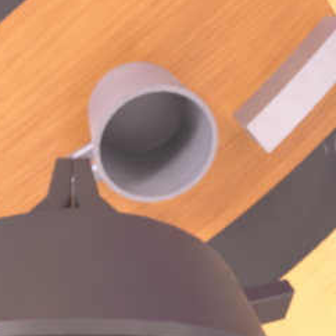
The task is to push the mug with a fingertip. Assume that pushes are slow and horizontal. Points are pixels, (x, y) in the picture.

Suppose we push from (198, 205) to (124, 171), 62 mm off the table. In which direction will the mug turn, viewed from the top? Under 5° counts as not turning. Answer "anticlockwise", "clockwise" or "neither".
clockwise
